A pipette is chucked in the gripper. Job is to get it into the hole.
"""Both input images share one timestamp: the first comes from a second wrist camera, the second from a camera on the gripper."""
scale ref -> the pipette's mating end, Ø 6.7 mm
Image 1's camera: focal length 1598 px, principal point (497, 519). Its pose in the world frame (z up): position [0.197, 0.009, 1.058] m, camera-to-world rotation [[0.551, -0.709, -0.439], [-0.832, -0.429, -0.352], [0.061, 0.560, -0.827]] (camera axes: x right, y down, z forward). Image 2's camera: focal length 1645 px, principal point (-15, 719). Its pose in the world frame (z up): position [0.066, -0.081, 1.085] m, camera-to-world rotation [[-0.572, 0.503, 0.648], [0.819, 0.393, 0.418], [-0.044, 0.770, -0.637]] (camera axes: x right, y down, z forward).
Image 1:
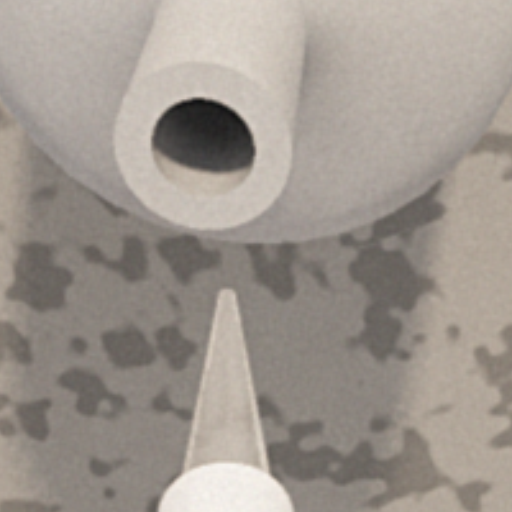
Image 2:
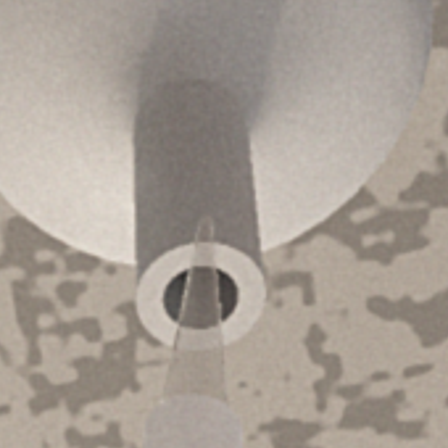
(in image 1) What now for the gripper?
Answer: Swing the pipette's rear end 4° to the left, pivoting on its leading end. Move the pipette 4.3 mm to the left and 11.0 mm toward the viewer. Then guide it straight in.
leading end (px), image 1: (227, 296)
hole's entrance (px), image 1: (203, 148)
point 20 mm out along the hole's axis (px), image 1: (177, 250)
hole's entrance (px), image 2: (200, 298)
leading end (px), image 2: (205, 222)
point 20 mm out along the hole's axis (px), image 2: (208, 415)
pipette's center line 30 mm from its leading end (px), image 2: (194, 405)
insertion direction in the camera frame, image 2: [0.04, -0.77, 0.64]
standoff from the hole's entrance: 3.2 mm
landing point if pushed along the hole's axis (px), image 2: (204, 204)
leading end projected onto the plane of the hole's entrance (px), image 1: (230, 279)

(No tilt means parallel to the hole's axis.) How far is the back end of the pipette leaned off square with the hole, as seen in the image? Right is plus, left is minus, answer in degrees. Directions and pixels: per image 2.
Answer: -4°
